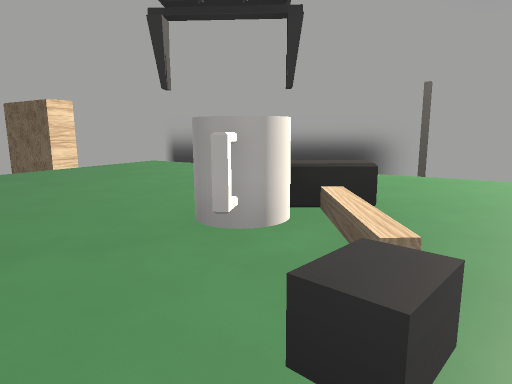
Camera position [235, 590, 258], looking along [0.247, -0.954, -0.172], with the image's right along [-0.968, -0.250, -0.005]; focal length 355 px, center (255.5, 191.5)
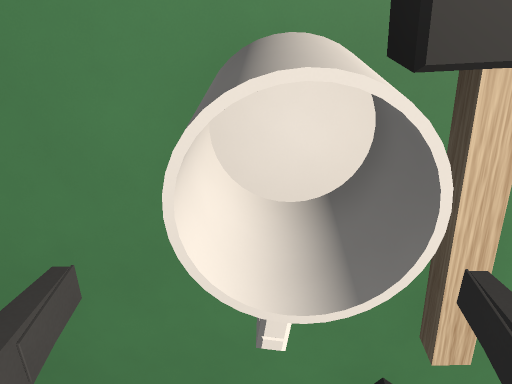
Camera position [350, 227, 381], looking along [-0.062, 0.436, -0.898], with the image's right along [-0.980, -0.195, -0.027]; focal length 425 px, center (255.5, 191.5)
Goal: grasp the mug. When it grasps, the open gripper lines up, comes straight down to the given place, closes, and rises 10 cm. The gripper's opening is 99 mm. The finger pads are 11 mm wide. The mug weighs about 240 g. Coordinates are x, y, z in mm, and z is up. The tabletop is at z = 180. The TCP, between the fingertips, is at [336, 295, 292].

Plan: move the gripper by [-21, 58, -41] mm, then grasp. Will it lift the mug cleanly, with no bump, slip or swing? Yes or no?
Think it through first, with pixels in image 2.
Open fingertips: [169, 339] and [412, 343]
Their height above the table: 71 mm
Way in: clear.
The fingers overlap it by 5 mm from their tips.
Width at the pads: 11 mm
Once gripped, the pads press on it head-on.
Weight: about 240 g
Center of mass: [293, 166], 62 mm horizontally from the middle of where it's gripped
The pads can hold that.
Answer: Yes

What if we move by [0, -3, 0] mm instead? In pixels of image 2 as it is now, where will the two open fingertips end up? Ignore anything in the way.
[79, 273] and [465, 277]

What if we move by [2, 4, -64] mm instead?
[137, 189] and [387, 190]

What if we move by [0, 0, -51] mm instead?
[134, 194] and [403, 196]

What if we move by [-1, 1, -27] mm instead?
[116, 233] and [428, 235]

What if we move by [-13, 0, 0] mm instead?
[127, 290] and [508, 294]

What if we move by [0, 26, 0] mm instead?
[77, 352] and [422, 358]
